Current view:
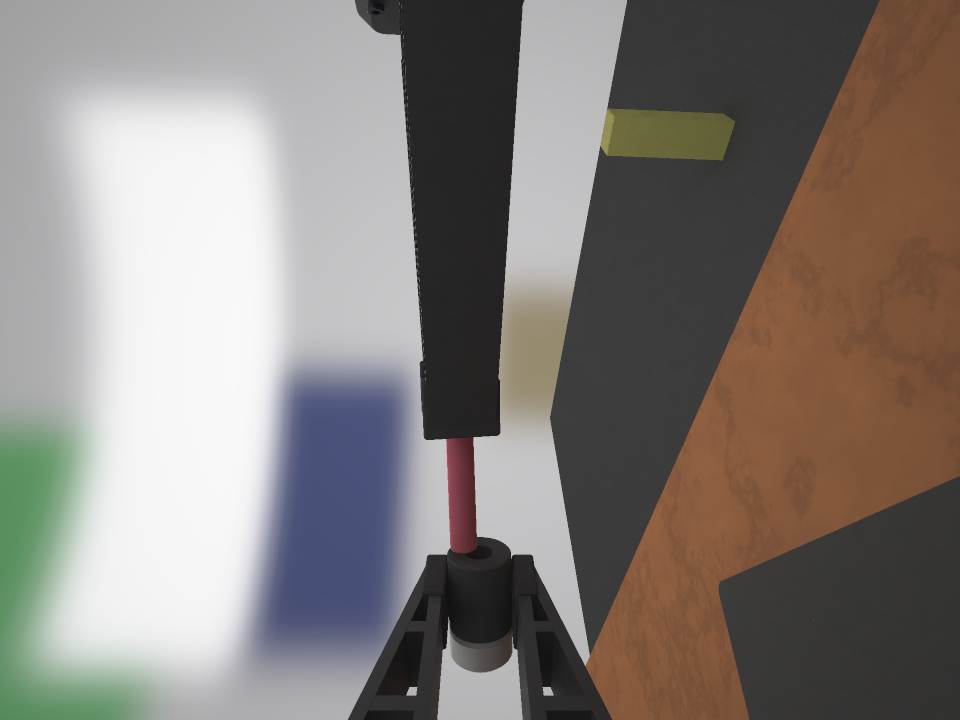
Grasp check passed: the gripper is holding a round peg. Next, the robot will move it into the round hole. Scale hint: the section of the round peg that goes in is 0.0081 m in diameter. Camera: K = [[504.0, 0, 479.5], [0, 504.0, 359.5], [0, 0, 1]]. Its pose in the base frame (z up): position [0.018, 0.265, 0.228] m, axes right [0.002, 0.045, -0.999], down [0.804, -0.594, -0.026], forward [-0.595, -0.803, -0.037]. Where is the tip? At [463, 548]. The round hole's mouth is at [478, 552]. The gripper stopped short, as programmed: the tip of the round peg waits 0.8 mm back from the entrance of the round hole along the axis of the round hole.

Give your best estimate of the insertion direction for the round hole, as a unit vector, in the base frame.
[0.71, -0.70, -0.05]
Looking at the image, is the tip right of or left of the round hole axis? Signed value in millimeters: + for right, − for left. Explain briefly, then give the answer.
Tip at [463, 548], round hole at [478, 552]
Gap along the axis ≈ 0.8 mm
Pushed straight in, it lands at [463, 551]
Its miss has a component of 15.0 px left
Scale that way ≈ 3.32 px/mm
Offset = 15.0 / 3.32 = 4.5 mm
Answer: -4.5
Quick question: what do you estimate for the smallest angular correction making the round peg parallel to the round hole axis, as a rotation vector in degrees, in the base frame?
[0, 0, -4]
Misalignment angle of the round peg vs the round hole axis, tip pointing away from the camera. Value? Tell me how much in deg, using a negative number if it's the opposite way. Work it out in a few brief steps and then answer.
If it were straight, the round peg would be seen about 61° from end-on
It's seen about 65° from end-on
Its tail end leans 65 - 61 = 4° away from the camera, so its tip points toward the camera
Answer: -4
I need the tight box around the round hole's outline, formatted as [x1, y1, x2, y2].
[465, 545, 492, 559]
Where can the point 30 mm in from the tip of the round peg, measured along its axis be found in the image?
[460, 451]
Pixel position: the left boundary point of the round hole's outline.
[465, 552]
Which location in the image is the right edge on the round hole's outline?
[492, 551]
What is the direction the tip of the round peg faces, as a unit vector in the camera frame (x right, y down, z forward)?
[0.03, 1.00, 0.08]
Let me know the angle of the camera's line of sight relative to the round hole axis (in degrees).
61°
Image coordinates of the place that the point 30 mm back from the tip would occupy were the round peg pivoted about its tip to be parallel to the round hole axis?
[460, 453]
